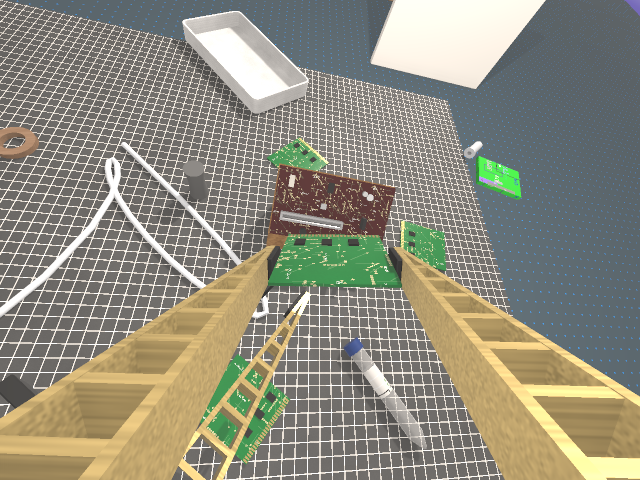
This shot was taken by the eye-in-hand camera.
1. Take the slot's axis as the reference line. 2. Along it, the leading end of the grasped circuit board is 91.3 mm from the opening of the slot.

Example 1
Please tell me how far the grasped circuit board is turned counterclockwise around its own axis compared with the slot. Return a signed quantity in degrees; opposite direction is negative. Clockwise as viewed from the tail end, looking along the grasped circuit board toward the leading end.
12

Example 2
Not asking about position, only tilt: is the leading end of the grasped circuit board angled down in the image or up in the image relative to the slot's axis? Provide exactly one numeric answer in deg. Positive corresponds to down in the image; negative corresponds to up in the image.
-5

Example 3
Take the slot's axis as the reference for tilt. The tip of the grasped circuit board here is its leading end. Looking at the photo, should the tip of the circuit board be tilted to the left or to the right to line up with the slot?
To the left.

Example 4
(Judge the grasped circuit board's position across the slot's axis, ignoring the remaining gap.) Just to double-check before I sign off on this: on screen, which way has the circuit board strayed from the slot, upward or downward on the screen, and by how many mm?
Upward, 9 mm

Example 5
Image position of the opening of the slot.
[312, 221]

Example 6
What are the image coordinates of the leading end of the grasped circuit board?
[333, 235]

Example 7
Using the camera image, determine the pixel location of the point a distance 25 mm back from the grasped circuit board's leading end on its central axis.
[333, 252]

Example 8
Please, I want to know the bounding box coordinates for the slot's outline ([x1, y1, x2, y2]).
[282, 214, 340, 227]

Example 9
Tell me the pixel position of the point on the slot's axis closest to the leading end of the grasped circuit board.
[329, 251]

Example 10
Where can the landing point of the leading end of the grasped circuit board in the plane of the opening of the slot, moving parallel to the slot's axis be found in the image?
[314, 211]

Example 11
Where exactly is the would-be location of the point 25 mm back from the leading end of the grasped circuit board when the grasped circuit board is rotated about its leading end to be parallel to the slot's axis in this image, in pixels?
[342, 248]
